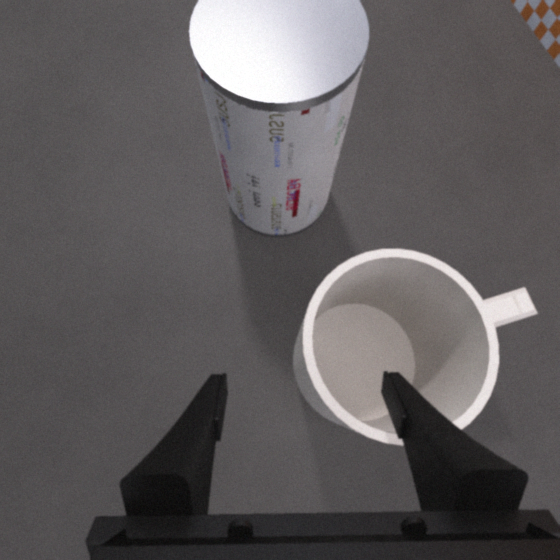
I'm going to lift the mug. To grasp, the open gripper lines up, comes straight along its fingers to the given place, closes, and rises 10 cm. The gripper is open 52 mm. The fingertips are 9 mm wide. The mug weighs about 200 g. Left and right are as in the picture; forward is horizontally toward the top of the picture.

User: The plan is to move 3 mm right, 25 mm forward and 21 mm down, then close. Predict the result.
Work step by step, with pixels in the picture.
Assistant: Open fingertips: [243, 321] and [371, 320]
Their height above the table: 77 mm
Way in: clear.
The fingers overlap it by 17 mm from their tips.
Width at the pads: 5 mm
Once gripped, the pads press on it head-on.
Weight: about 200 g
Center of mass: [382, 350]
The pads can hold that.
Answer: It's held firmly, and lifts cleanly.

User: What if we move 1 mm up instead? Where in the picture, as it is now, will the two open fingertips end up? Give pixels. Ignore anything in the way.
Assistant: [227, 383] and [382, 381]

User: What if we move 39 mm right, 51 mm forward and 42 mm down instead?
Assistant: [323, 275] and [433, 274]
